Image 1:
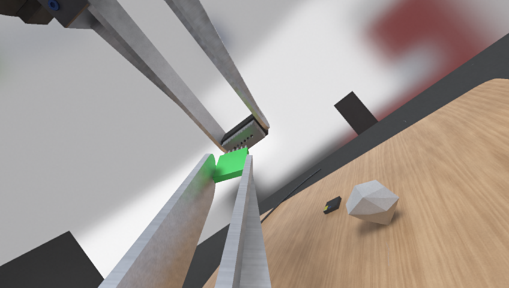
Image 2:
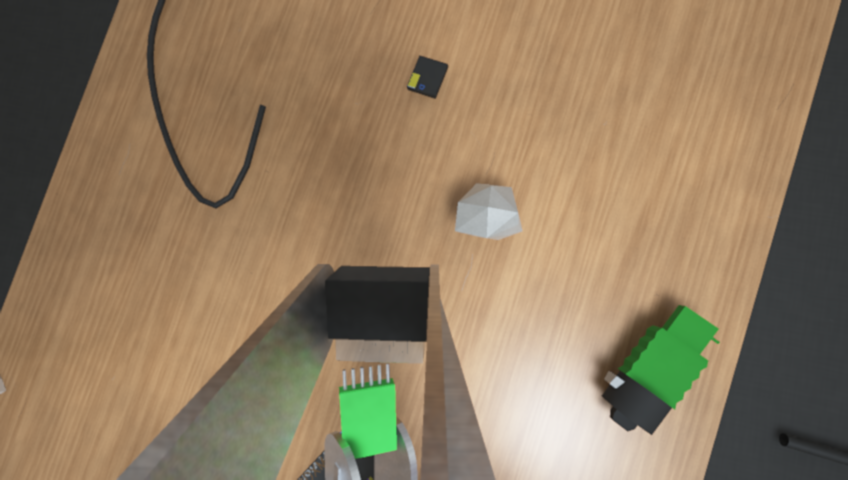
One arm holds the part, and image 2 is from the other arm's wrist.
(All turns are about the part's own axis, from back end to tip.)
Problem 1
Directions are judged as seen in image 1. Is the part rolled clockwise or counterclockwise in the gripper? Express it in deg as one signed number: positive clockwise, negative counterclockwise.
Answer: -19
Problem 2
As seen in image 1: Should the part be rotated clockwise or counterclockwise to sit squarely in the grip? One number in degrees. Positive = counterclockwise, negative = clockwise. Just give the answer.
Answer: -19
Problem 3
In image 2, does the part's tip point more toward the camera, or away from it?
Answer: toward
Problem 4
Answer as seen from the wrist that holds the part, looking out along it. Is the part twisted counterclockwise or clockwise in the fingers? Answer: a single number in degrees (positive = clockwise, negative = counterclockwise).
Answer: -19
